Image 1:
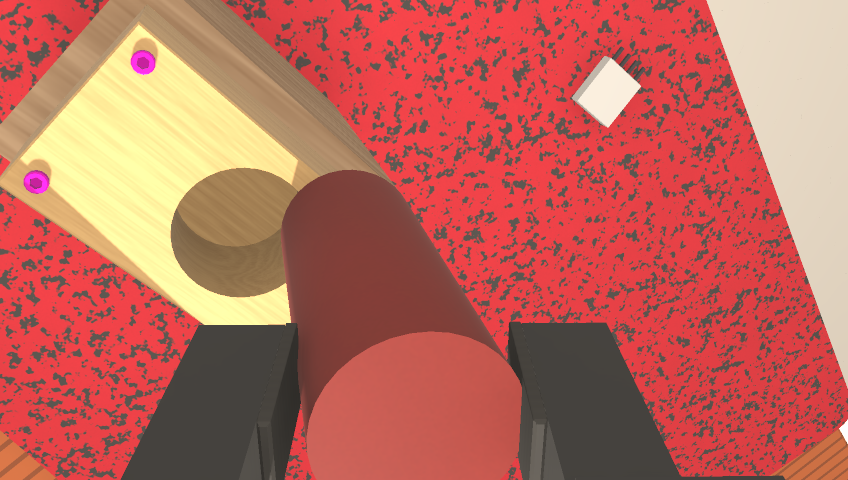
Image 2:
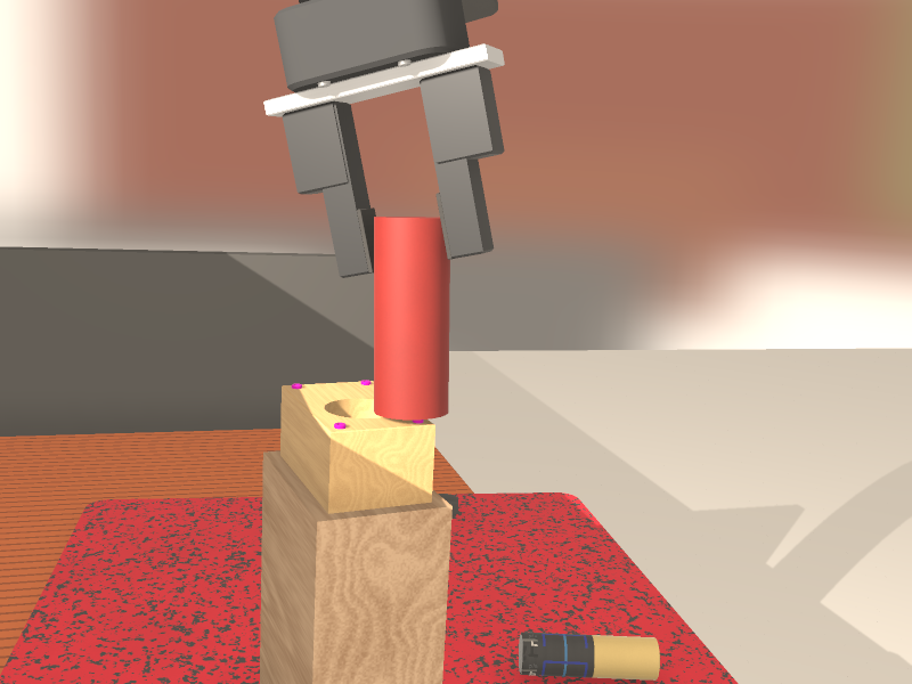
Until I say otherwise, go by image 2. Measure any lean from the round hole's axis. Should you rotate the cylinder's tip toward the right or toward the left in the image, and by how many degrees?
Toward the left, 2°
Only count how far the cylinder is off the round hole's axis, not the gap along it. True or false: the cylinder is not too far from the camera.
True
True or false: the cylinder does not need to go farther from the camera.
False
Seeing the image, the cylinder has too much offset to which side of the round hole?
The right
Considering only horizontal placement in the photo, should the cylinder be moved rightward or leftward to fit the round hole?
It should be moved leftward.
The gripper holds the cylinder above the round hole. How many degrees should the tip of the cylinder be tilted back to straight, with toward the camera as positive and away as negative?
-3°
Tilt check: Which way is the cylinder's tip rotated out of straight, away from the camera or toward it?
The tip is rotated 3° toward the camera.
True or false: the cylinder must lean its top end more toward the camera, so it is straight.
True
